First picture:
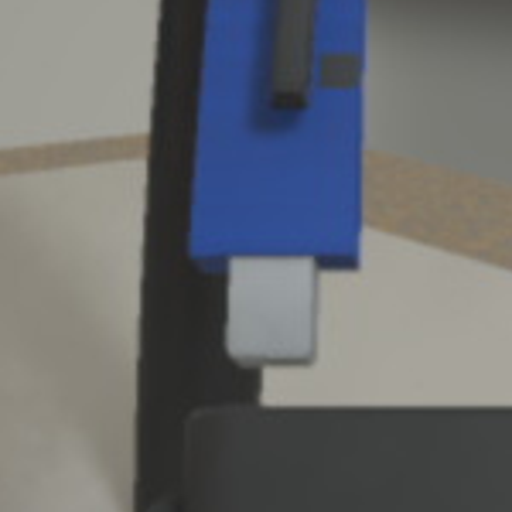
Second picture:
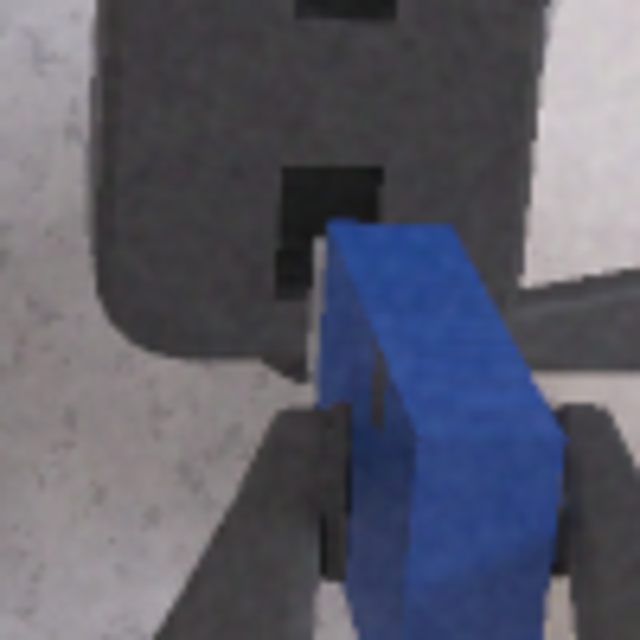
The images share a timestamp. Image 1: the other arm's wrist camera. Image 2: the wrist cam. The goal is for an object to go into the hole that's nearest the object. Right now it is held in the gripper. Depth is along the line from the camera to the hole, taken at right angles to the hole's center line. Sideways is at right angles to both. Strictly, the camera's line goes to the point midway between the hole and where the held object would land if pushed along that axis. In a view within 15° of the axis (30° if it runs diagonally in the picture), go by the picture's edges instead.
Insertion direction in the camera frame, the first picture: [0.00, 0.97, -0.23]
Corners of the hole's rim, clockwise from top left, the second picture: (282, 165), (383, 167), (373, 303), (273, 301)
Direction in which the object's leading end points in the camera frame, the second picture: [-0.18, -0.24, 0.95]
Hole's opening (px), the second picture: (328, 235)
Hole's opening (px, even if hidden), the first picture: (293, 421)
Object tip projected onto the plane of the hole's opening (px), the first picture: (270, 420)
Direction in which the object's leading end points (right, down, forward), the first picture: [0.00, 0.97, -0.23]
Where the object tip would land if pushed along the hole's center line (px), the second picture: (340, 266)
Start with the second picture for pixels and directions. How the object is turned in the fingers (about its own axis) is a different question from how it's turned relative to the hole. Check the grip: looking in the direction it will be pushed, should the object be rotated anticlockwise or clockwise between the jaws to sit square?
It should be rotated anticlockwise between the jaws.
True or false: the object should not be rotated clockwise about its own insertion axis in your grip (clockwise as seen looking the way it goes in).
True
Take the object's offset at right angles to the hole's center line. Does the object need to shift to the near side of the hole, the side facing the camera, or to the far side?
near
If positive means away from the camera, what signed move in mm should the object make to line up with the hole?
-3 mm
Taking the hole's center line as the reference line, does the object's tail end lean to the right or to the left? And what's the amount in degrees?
0°
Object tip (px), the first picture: (272, 362)
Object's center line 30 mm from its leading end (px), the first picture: (281, 140)
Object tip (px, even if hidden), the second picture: (354, 298)
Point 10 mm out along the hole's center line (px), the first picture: (295, 345)
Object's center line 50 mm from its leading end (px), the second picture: (470, 579)
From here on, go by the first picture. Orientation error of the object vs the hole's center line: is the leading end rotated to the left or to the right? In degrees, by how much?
0°
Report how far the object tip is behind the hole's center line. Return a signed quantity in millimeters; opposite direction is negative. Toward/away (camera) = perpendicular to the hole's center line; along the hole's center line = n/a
-1
